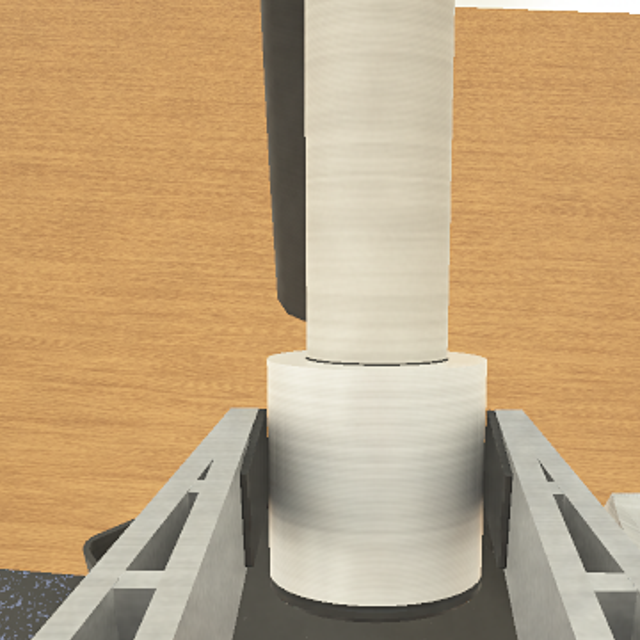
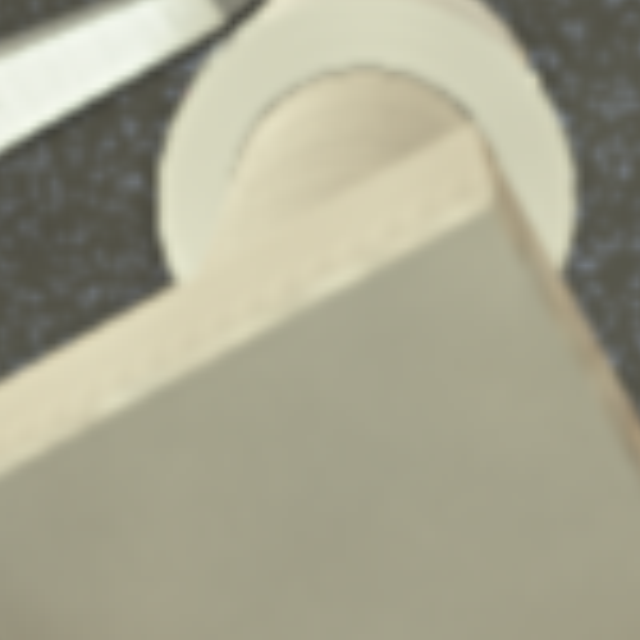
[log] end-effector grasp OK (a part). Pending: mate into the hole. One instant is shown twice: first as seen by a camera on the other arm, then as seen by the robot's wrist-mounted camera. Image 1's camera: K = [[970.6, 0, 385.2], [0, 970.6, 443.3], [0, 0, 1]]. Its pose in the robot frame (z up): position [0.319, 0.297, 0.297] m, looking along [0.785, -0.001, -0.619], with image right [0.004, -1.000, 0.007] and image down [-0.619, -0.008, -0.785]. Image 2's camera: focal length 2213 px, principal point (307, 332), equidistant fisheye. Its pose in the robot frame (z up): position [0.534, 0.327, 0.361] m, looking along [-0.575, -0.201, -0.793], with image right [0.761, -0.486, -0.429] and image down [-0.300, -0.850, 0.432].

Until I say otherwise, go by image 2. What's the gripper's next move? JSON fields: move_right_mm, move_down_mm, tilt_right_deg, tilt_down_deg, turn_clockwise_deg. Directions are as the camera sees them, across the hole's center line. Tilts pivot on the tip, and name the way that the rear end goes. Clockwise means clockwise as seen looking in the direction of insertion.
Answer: {"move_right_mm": 0.0, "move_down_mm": 0.0, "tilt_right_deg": 0, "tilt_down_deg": 0, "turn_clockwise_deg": 0}
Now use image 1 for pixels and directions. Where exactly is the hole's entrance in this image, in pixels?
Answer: (377, 358)
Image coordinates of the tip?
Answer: (377, 355)
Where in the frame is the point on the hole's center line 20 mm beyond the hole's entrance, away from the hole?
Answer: (378, 220)
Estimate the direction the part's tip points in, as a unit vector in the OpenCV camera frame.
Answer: [-0.01, 0.98, 0.19]
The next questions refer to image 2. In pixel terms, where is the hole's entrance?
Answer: (366, 203)
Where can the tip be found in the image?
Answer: (366, 203)
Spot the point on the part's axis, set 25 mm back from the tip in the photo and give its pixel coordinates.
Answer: (365, 274)
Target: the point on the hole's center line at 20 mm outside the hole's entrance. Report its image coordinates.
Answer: (365, 257)
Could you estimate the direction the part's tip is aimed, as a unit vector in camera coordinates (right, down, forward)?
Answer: [0.03, -0.25, 0.97]
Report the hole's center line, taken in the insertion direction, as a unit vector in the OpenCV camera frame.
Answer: [0.03, -0.25, 0.97]
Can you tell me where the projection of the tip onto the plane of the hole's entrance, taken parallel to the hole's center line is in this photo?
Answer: (366, 202)
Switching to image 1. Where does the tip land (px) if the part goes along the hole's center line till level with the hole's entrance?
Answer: (377, 358)
